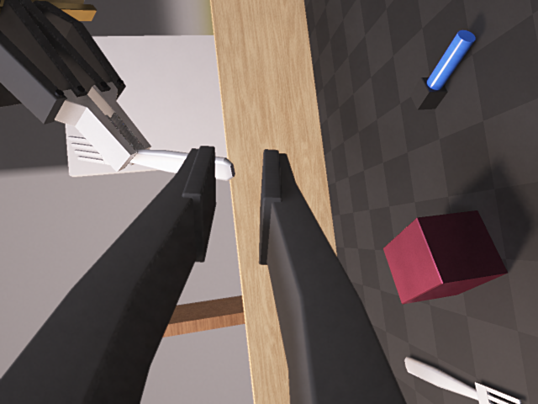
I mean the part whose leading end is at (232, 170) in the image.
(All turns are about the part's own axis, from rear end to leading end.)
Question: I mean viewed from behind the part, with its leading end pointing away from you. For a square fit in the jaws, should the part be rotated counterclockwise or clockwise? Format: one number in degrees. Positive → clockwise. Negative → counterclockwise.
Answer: -11

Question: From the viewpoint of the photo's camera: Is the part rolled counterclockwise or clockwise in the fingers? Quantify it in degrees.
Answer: counterclockwise, 11°
